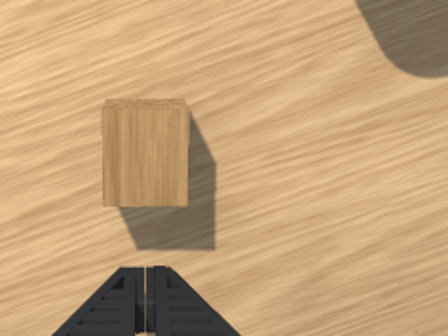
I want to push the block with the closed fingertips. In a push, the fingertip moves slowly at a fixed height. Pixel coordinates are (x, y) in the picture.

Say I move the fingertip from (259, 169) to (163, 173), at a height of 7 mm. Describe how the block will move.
It slides, and turns clockwise by about 20° (seen from above).
